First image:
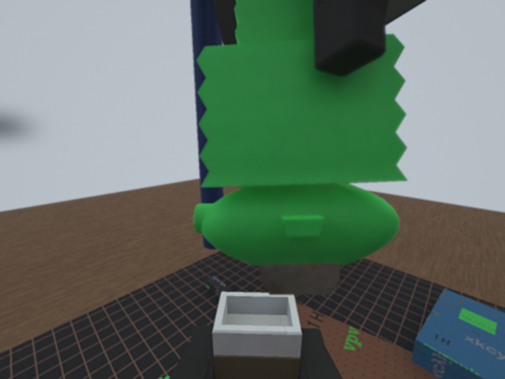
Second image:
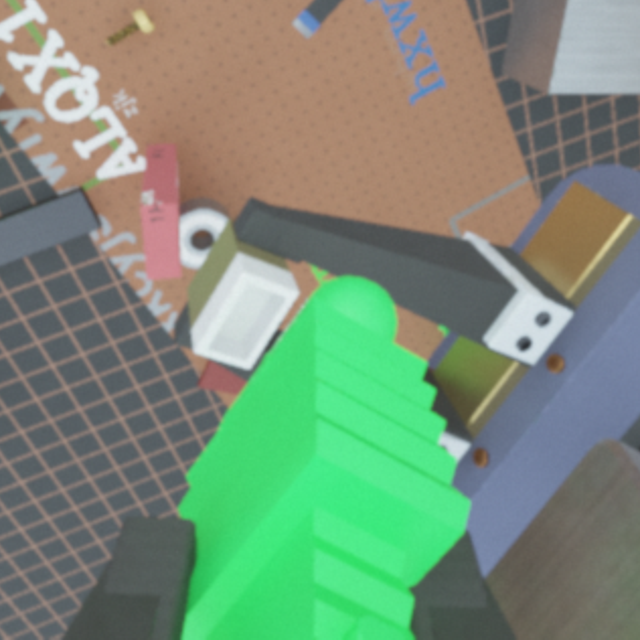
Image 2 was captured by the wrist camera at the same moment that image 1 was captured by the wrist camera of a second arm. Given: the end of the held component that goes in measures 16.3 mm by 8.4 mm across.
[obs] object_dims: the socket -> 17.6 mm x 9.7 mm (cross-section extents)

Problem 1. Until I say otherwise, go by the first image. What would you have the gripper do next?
Swing the held component's rear end 4° to the right and 16° toward the viewer, pivoting on its tip. Shift the held component 9.7 mm to the left and 4.2 mm away from the viewer. Then slide it straight in.
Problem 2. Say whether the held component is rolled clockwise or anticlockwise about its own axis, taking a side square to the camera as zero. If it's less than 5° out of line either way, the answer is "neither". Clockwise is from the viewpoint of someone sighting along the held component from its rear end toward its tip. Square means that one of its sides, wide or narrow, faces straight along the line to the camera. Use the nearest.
anticlockwise
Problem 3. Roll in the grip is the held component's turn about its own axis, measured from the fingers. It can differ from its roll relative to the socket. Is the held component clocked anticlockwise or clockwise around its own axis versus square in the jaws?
clockwise
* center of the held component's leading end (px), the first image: x=297, y=287
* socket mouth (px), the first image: x=257, y=309
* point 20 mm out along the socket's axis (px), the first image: x=257, y=242
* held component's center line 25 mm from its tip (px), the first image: x=294, y=178
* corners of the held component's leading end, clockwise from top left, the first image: x=269, y=281, x=322, y=281, x=330, y=294, x=269, y=294
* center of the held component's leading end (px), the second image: x=303, y=332
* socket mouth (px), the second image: x=247, y=323
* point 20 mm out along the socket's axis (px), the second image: x=265, y=394
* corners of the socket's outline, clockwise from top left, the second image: x=247, y=283, x=287, y=297, x=246, y=361, x=206, y=349
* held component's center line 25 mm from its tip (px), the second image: x=301, y=428
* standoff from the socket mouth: 11.6 mm
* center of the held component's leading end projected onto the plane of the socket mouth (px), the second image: x=289, y=296
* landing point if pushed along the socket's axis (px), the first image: x=294, y=327
